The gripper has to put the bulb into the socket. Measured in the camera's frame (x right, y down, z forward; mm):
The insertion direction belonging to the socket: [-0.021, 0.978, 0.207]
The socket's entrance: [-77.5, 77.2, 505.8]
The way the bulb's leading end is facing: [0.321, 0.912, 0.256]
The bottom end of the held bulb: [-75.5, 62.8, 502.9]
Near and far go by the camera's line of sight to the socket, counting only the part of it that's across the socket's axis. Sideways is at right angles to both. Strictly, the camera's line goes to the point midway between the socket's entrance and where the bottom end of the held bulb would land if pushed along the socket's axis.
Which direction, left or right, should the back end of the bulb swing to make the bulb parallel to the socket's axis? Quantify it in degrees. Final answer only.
right, 20°

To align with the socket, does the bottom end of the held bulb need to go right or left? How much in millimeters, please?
left, 2 mm

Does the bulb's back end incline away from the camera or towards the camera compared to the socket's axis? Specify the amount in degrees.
towards, 1°
